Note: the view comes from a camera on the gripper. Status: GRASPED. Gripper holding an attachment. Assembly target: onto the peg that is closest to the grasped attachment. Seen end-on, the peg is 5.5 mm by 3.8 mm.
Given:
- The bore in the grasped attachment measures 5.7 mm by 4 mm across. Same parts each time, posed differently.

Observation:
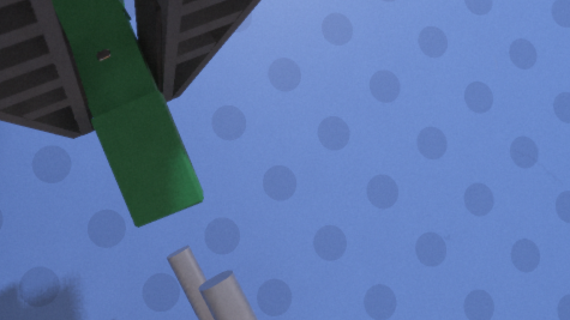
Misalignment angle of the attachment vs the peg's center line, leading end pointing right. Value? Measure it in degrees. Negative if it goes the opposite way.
-5
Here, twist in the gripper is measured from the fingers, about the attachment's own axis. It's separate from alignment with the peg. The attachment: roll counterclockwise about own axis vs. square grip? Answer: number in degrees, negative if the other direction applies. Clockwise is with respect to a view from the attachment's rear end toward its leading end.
-15
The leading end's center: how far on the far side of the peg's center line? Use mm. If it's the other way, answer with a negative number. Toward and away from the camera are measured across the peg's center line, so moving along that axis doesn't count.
-1.5
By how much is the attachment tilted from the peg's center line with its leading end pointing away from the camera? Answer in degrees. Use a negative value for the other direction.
2
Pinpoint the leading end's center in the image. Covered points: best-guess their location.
(171, 209)

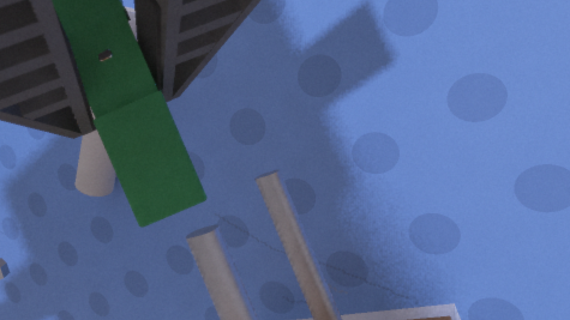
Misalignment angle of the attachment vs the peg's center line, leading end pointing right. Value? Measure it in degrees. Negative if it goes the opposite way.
0
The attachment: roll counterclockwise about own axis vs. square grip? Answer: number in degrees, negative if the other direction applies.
-12
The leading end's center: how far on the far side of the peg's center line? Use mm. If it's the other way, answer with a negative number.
-3.5
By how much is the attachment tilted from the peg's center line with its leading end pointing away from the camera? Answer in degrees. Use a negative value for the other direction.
1
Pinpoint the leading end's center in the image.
(174, 209)
